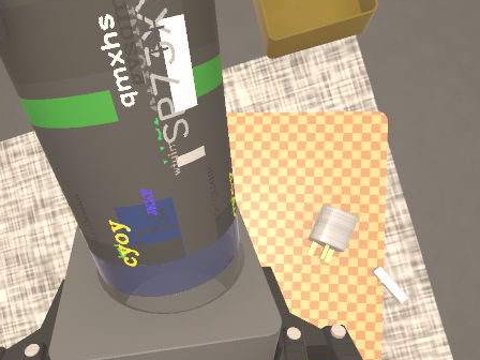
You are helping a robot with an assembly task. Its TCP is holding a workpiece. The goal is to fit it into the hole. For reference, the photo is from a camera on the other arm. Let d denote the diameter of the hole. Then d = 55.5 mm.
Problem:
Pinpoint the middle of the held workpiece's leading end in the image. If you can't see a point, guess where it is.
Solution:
(169, 249)
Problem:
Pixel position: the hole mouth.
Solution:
(171, 253)
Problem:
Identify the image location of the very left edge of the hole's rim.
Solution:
(102, 263)
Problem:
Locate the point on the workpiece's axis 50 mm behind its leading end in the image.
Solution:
(132, 114)
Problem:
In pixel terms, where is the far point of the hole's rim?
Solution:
(165, 213)
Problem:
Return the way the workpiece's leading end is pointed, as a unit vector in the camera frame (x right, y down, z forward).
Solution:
[0.16, 0.78, 0.60]
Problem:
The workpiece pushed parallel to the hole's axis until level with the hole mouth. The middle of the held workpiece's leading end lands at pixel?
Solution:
(171, 261)
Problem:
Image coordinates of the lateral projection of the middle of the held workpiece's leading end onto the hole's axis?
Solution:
(169, 241)
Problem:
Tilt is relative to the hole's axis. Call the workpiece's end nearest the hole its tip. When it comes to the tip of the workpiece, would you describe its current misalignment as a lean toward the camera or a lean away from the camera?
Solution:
Toward
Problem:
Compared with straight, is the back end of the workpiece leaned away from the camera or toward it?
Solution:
Away from the camera
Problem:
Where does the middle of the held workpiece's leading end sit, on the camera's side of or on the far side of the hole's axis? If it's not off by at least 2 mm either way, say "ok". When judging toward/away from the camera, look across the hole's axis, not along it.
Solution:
camera's side
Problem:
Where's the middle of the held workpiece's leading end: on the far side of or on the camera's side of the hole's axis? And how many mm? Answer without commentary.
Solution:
camera's side, 4.6 mm
